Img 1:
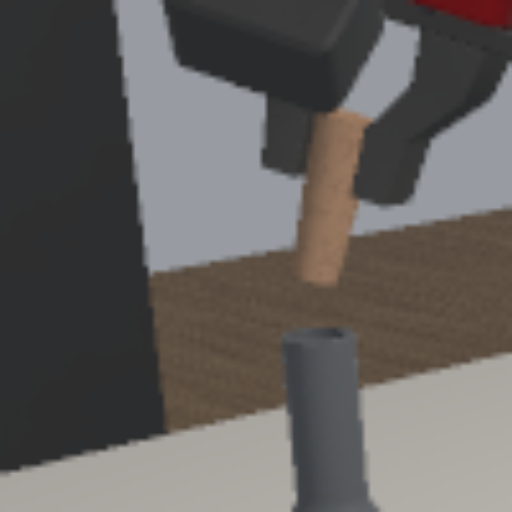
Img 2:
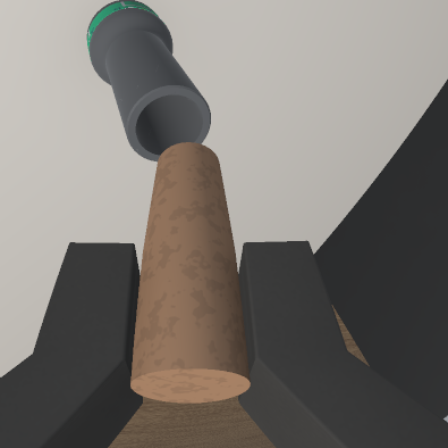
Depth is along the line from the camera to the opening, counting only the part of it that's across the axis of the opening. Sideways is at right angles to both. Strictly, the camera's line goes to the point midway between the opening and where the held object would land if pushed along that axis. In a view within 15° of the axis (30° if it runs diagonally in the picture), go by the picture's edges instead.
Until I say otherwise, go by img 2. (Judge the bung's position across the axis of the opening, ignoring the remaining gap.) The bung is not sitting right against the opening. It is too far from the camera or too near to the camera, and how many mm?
Too far from the camera, by 0.8 mm.
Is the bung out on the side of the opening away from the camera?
Yes
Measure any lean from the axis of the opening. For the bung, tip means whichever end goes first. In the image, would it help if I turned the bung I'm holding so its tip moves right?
No
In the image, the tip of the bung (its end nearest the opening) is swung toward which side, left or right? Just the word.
right
